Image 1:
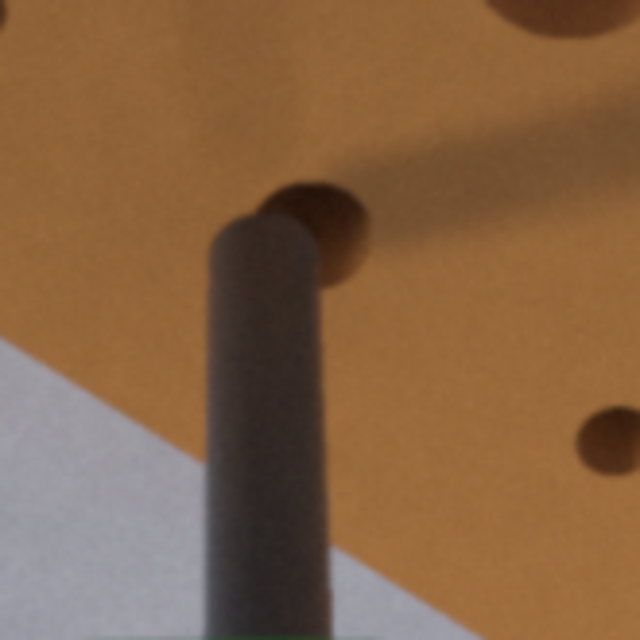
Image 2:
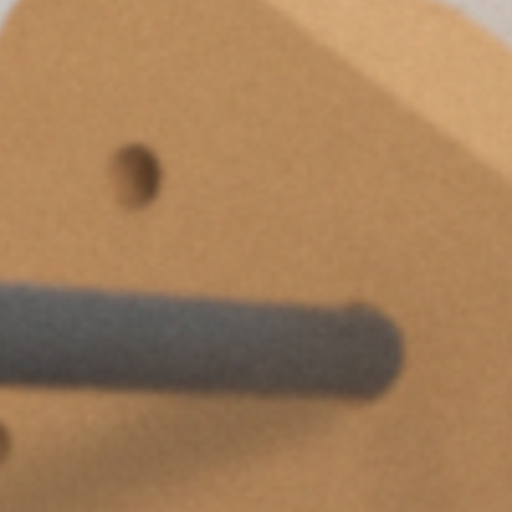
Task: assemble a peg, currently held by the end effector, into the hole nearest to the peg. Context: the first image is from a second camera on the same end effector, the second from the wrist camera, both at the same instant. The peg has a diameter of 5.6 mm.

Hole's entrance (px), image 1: [310, 236]
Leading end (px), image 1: [263, 261]
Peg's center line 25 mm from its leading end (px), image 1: [267, 563]
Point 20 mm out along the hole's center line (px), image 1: [318, 465]
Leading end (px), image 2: [364, 354]
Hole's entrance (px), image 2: [355, 354]
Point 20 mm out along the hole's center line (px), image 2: [162, 344]
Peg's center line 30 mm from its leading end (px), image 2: [57, 338]
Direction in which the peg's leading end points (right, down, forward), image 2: [0.60, -0.03, 0.80]
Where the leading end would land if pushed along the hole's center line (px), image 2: [389, 356]
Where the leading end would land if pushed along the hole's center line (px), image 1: [262, 232]
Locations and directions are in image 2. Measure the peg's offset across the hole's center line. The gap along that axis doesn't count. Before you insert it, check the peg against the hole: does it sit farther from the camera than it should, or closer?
Closer
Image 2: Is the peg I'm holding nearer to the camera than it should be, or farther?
It's nearer than it should be.
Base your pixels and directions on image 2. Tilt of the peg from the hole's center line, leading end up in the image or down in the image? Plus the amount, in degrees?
0°
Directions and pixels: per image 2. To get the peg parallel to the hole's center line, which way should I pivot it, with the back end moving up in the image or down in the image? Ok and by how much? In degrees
0°
